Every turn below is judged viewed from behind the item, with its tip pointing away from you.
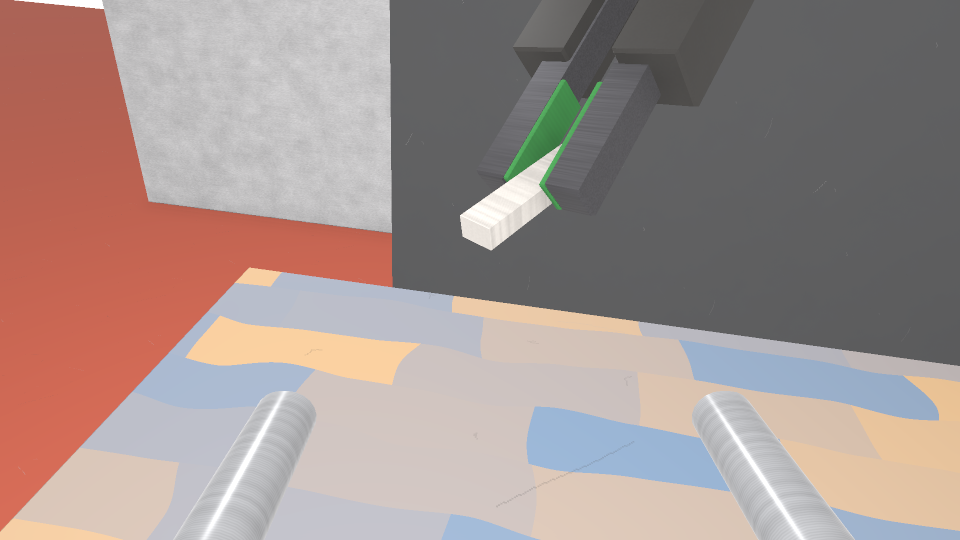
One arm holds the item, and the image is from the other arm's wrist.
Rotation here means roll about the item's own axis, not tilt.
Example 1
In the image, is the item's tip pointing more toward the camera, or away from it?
toward

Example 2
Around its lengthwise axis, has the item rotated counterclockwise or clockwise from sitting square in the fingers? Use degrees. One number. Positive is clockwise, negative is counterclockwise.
-10

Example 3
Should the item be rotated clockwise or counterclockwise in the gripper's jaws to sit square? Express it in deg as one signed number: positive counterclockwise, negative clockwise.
-10
